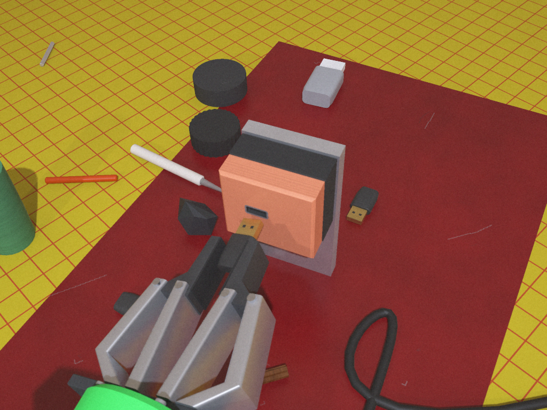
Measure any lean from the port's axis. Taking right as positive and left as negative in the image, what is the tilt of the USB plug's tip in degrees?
-2.7°
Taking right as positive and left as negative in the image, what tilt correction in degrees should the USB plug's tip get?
2.7°
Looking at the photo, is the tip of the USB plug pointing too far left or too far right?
It's pointing too far left.
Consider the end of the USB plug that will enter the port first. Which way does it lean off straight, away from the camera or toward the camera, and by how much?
Toward the camera, 6.7°
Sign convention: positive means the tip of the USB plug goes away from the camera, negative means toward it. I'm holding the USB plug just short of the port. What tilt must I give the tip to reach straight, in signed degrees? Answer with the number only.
6.7
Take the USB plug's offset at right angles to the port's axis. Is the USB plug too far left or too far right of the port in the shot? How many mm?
Right, 1.2 mm
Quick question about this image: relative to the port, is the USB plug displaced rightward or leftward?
It's displaced rightward.
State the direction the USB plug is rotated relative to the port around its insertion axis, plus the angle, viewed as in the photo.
counterclockwise, 17.2°
